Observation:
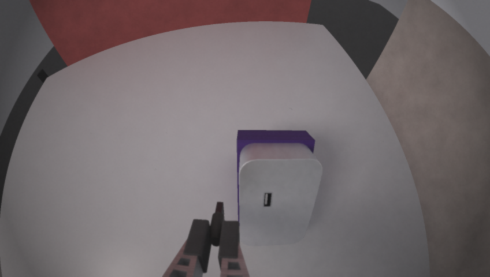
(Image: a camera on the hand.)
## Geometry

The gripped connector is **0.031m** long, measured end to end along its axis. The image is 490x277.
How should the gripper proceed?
Move the gripped connector 32.9 mm right and 6.6 mm toward the camera. Then push it straight in.
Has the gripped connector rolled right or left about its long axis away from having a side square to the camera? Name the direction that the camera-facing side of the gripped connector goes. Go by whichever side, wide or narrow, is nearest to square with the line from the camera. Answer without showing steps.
left
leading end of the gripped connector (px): [220, 207]
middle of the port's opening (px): [267, 199]
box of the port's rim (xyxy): [263, 192, 271, 206]
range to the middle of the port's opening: 13.1 cm
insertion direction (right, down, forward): [0.00, -0.35, 0.94]
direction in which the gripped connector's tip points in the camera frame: [0.00, -0.35, 0.94]
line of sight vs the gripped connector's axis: 43 deg
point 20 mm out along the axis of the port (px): [270, 220]
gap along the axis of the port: 1.5 mm
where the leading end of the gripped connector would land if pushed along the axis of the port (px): [221, 206]
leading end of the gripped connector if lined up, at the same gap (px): [267, 201]
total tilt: 0 deg
